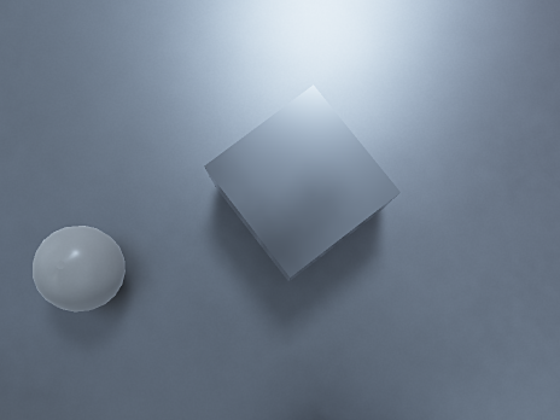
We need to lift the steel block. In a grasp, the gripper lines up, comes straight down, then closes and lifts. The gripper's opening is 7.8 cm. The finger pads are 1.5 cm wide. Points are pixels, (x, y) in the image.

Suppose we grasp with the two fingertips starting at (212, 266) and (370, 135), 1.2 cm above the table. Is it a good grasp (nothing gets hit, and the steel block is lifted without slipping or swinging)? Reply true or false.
true
